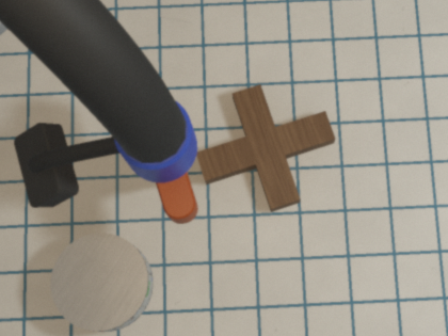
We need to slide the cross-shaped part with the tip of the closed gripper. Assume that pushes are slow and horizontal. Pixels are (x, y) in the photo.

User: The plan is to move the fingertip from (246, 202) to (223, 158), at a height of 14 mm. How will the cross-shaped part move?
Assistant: It slides, and turns clockwise by about 20° (seen from above).
